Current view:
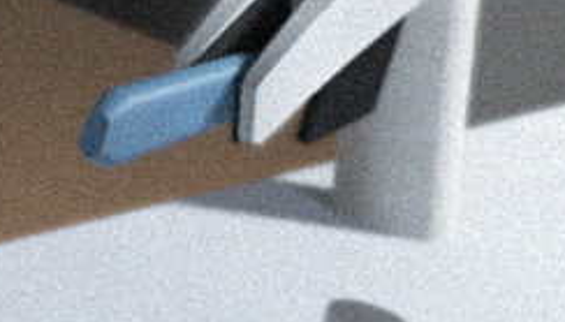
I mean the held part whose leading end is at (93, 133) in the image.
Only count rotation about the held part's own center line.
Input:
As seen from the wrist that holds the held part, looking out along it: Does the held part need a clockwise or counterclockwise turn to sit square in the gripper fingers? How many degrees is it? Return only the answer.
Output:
8.5° clockwise
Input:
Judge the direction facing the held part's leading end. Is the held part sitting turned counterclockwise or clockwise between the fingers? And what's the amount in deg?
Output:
8.5° clockwise
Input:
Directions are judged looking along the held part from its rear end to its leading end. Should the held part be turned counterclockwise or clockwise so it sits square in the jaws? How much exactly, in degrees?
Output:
8.5° clockwise
